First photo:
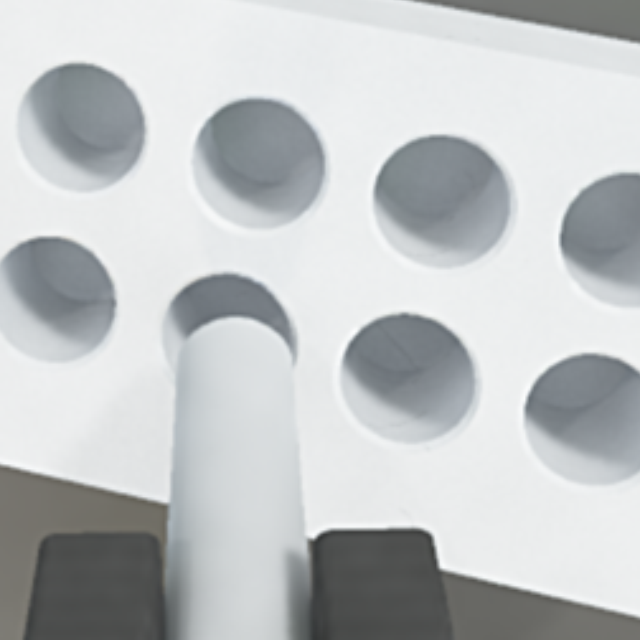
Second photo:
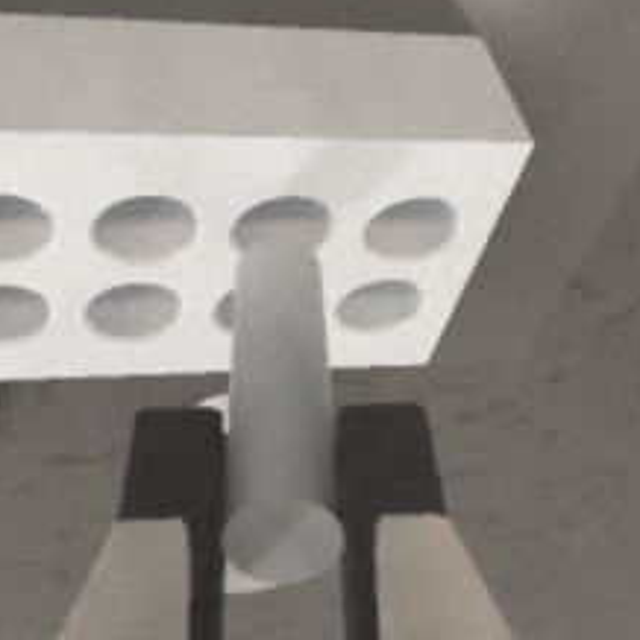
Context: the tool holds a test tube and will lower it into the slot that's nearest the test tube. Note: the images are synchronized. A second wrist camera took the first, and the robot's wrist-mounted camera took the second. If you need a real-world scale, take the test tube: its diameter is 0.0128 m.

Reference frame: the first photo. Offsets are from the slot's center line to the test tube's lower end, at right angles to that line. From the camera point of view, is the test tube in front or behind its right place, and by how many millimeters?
In front, 1 mm
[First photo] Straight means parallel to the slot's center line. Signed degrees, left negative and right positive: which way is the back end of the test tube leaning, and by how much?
+10°
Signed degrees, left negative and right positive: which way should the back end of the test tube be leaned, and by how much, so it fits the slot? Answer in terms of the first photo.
-10°
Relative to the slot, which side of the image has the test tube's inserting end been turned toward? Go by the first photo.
Left
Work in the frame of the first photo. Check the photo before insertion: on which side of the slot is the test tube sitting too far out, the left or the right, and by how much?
The right, 1 mm
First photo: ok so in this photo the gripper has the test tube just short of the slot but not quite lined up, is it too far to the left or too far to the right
too far to the right
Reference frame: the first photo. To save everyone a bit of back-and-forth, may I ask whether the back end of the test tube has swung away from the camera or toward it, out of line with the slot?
Away
